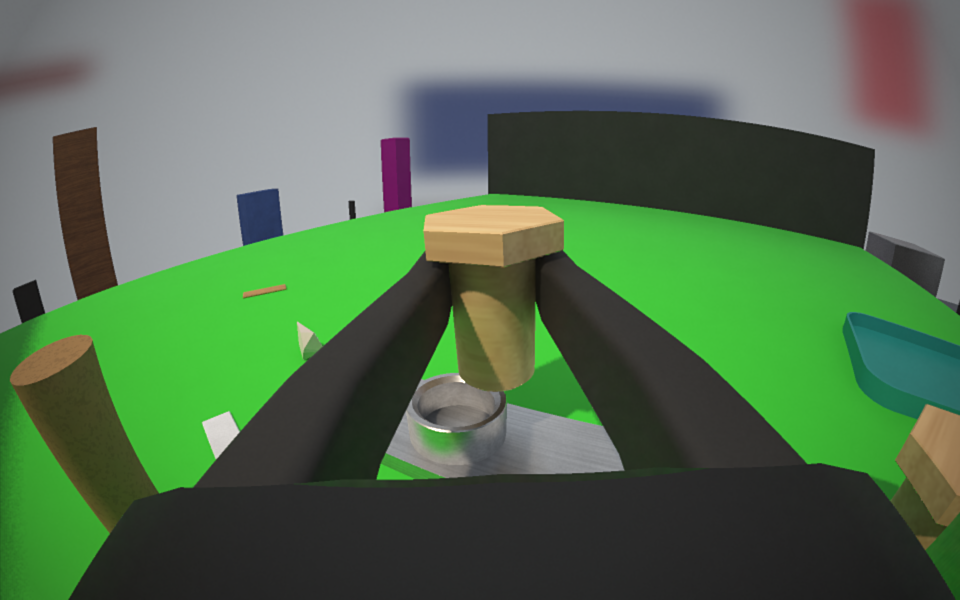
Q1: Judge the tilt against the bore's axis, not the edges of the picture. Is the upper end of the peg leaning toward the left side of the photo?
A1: Yes
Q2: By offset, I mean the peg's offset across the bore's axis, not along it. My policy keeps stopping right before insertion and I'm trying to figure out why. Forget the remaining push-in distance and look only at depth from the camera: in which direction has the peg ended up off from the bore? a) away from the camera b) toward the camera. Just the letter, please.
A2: a
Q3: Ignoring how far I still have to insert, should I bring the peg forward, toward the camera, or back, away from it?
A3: I should bring it forward.
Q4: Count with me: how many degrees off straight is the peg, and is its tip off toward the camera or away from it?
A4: 2.1 degrees, away from the camera.
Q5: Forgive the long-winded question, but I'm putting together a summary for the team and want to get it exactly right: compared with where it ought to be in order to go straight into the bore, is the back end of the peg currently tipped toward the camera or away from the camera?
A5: Toward
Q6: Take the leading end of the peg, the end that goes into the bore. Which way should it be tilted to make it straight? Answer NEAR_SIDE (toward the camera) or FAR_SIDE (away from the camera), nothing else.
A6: NEAR_SIDE
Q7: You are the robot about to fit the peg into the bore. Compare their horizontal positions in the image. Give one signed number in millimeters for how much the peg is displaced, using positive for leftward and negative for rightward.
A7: -15.7 mm
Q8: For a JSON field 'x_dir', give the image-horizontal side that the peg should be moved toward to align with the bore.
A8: left
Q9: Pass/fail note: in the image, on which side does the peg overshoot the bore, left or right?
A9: Right
